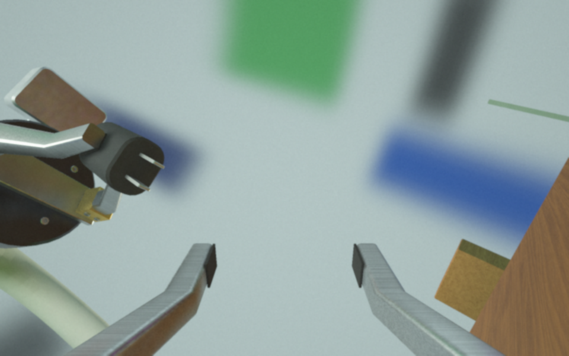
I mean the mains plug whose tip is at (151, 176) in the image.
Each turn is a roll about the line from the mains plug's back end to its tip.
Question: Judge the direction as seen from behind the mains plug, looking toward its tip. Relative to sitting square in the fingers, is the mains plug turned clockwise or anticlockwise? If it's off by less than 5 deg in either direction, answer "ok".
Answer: Clockwise
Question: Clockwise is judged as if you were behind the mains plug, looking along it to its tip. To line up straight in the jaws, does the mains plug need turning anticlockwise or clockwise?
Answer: Anticlockwise
